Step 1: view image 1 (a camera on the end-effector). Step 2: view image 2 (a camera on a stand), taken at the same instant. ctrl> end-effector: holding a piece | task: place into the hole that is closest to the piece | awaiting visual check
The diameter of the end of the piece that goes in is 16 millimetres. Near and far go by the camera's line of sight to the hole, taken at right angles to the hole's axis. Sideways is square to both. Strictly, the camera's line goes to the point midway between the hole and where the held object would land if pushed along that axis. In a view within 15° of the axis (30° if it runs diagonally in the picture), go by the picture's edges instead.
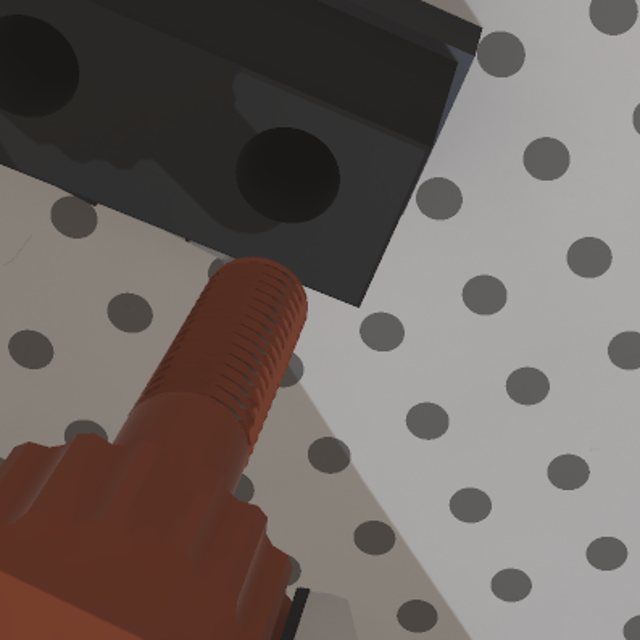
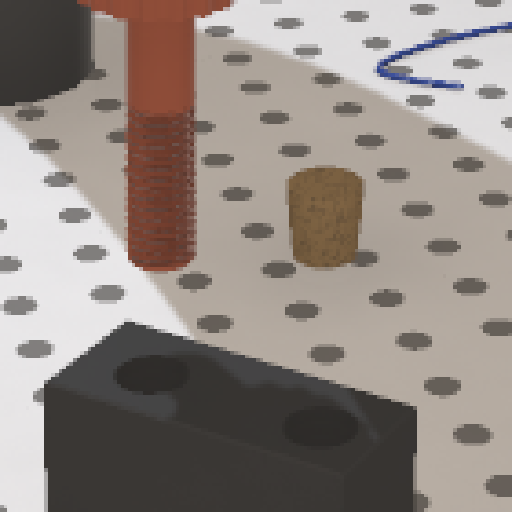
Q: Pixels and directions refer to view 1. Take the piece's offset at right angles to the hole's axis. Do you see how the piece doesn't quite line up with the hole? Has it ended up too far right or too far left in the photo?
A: It's ended up too far right.
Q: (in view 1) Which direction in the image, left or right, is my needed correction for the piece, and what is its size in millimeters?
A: Left, 4.9 mm
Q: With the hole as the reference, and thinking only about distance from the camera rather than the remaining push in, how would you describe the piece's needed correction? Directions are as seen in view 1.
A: Closer to the camera
